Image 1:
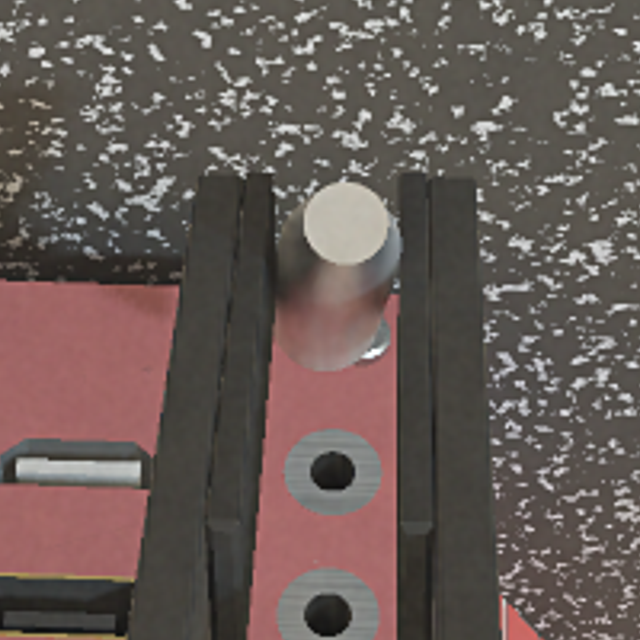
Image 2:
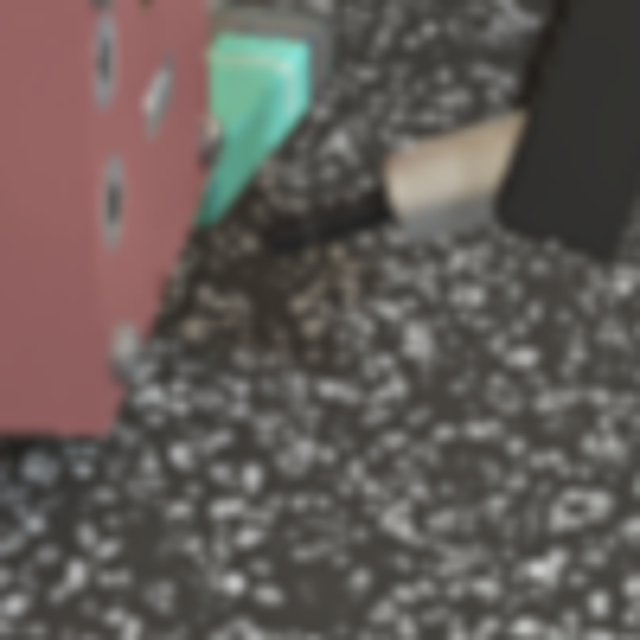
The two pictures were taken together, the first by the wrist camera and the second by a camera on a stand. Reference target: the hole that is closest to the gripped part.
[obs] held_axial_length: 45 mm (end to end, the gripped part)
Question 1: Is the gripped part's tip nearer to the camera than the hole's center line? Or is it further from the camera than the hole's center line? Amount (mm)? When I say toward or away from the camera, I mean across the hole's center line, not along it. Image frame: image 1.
further, 4.0 mm
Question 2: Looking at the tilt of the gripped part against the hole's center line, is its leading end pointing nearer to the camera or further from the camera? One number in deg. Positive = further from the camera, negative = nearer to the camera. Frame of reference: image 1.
22
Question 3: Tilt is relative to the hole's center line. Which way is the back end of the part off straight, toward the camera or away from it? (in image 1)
Toward the camera, by 22°.
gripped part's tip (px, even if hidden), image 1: (317, 351)
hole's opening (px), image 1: (332, 471)
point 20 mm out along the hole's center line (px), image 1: (337, 352)
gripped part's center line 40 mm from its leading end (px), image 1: (342, 239)
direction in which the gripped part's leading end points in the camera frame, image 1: [-0.06, 0.30, 0.95]
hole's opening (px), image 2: (113, 203)
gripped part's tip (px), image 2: (267, 240)
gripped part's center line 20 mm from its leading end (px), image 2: (468, 179)
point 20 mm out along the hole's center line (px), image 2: (332, 211)
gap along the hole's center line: 13.7 mm
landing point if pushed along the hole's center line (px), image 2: (119, 234)
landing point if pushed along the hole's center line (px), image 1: (315, 432)
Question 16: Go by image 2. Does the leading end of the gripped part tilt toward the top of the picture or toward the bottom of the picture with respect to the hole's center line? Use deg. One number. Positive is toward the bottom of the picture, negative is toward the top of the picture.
18
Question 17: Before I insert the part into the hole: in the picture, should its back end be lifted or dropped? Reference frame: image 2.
Dropped
